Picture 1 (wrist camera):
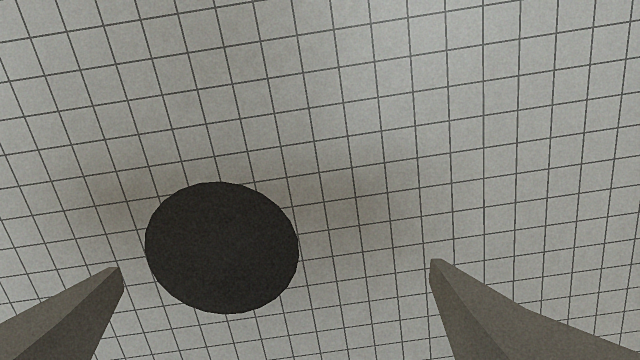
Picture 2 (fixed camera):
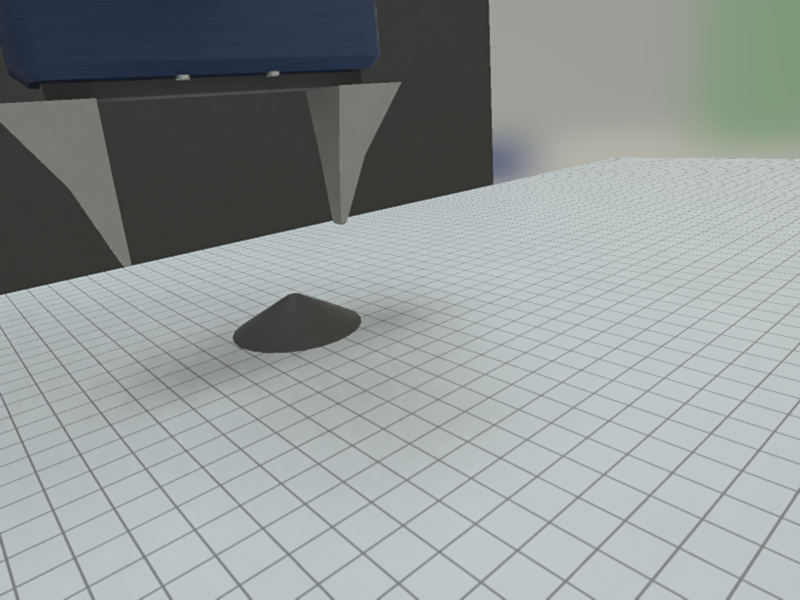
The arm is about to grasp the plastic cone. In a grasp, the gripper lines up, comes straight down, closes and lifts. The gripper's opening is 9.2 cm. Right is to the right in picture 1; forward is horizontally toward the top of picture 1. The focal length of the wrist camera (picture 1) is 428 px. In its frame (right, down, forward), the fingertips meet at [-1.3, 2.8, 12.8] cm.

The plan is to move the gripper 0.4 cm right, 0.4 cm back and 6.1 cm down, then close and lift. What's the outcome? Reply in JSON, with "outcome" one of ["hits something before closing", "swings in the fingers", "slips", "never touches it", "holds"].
{"outcome": "hits something before closing"}

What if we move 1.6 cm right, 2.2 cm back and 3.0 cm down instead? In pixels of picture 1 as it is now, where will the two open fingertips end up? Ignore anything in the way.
[206, 278] and [444, 272]

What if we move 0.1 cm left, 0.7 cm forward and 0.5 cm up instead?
[105, 267] and [433, 258]

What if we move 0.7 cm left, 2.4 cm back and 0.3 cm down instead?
[117, 335] and [400, 327]

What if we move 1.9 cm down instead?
[145, 244] and [414, 237]

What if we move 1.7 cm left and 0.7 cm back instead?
[69, 296] and [372, 288]

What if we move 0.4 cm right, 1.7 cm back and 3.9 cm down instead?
[178, 255] and [408, 249]
